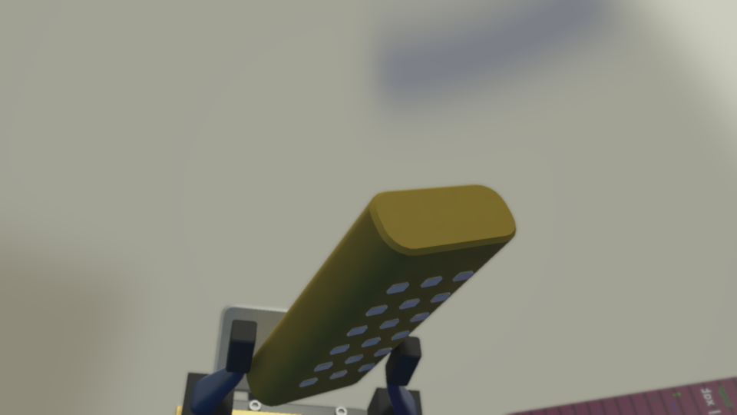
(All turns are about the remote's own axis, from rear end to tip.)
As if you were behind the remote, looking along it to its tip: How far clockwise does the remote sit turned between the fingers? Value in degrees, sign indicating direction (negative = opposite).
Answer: 24
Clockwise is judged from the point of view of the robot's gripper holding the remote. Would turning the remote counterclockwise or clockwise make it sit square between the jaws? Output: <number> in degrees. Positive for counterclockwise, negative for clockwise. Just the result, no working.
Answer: 24
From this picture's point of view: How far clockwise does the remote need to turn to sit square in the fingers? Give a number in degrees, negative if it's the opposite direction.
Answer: 24
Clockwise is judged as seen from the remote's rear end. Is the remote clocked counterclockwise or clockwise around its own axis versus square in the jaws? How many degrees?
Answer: Clockwise, 24 deg
